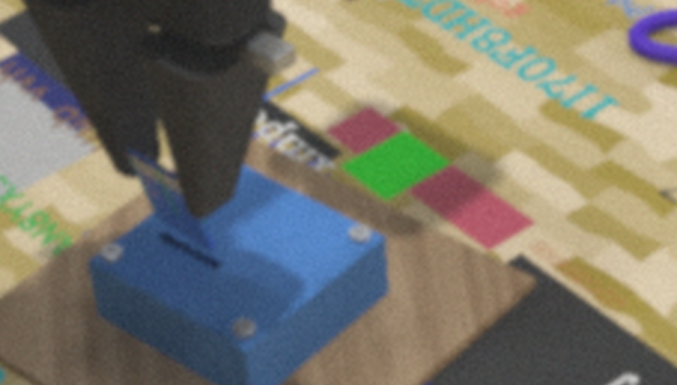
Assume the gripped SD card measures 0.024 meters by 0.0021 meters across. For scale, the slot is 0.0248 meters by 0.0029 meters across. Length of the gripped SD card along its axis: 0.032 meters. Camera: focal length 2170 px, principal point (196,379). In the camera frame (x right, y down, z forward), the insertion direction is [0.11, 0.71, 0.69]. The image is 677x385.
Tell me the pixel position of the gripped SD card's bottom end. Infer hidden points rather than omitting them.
(187,233)
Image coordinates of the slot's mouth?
(189,249)
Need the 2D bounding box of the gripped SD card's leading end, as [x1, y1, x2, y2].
[157, 215, 217, 251]
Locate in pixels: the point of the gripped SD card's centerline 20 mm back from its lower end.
(167,191)
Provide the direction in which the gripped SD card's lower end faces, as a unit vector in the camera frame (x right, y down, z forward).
[0.28, 0.56, 0.78]
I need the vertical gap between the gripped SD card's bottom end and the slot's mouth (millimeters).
6.8
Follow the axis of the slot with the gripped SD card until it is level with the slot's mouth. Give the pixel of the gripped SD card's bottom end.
(189,250)
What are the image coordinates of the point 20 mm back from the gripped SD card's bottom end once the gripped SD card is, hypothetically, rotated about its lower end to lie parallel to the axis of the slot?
(179,182)
